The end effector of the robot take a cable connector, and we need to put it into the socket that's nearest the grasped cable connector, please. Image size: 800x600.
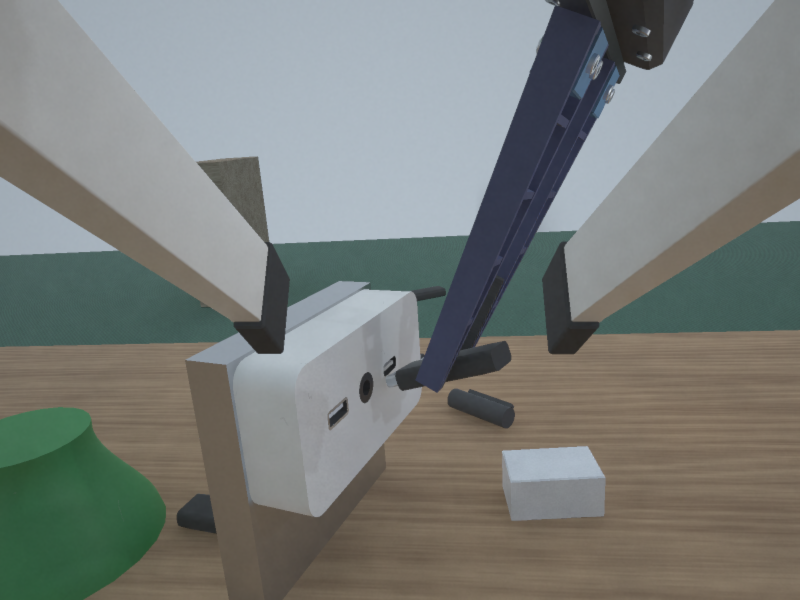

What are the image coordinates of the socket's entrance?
[389, 366]
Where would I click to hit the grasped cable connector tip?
[393, 378]
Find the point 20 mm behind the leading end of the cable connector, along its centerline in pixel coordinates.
[435, 369]
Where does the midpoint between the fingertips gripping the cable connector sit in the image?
[440, 374]
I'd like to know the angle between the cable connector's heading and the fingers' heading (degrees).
46.9
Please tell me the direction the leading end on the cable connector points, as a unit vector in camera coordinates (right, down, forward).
[-0.82, 0.24, 0.52]
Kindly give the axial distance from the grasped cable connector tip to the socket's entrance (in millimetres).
4
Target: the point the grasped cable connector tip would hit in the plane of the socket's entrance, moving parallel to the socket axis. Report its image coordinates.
[385, 378]
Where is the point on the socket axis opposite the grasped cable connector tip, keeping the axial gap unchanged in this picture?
[397, 366]
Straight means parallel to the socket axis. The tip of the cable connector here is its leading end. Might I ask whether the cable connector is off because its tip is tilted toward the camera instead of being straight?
No
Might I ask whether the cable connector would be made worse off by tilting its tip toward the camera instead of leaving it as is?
No
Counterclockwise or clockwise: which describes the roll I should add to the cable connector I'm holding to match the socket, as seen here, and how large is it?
Counterclockwise, 6.4°.
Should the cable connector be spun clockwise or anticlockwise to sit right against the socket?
anticlockwise
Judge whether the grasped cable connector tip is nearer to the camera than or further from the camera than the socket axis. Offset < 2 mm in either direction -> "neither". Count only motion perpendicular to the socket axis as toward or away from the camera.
nearer
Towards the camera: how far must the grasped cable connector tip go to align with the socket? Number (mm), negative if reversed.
-3
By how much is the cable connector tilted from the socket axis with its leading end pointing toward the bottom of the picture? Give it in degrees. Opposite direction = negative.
15.3
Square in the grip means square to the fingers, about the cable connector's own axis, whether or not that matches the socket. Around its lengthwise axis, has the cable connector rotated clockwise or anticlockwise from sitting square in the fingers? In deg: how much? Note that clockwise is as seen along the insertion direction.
1.0° clockwise
